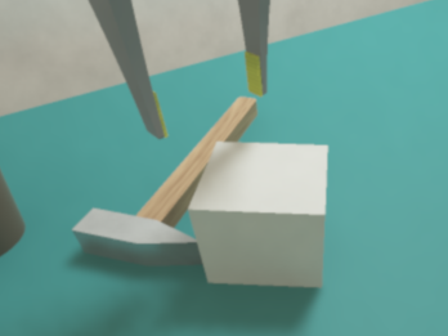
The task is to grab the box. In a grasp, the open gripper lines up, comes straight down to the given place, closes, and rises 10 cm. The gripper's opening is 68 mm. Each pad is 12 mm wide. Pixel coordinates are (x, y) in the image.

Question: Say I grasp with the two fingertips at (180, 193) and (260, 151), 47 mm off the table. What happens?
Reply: It slips out as the fingers close.
